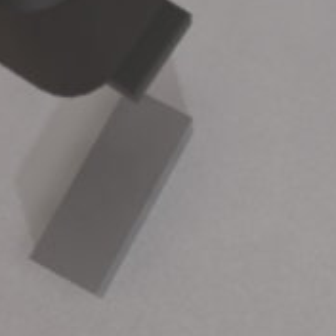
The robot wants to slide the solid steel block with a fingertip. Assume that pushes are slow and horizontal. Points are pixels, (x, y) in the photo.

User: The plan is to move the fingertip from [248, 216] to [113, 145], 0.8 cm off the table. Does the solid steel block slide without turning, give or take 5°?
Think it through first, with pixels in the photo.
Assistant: In the photo, it goes mostly left.
The center of mass is at [115, 192].
The push's line passes above the center of mass.
Pushing left, above the center of mass, turns it counterclockwise.
Answer: No
